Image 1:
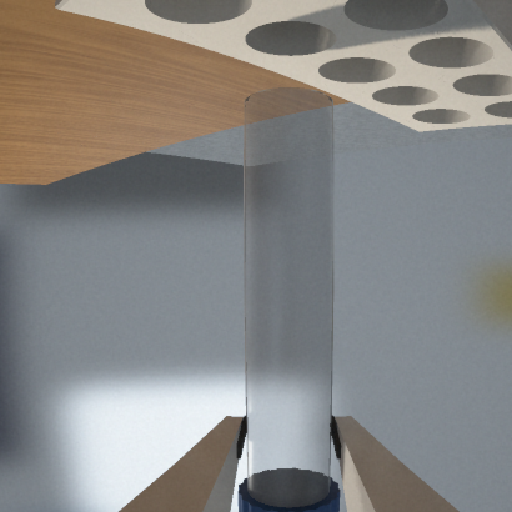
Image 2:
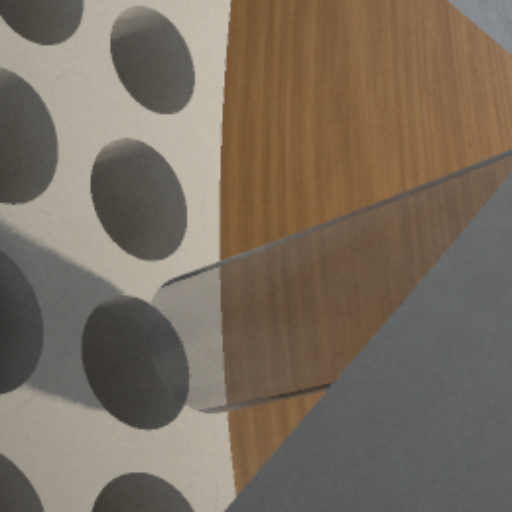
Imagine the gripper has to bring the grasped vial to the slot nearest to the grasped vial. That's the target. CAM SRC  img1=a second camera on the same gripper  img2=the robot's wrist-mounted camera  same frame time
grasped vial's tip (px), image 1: (288, 99)
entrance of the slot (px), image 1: (290, 39)
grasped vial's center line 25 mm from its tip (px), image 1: (288, 178)
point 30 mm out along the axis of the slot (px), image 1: (290, 130)
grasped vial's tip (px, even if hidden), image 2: (198, 345)
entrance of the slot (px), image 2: (137, 362)
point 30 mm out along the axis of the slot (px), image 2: (226, 338)
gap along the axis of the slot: 19.6 mm
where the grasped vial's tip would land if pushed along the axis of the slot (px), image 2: (143, 360)
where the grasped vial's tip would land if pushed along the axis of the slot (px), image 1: (288, 41)
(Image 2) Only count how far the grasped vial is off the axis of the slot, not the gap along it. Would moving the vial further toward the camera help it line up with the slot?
Yes
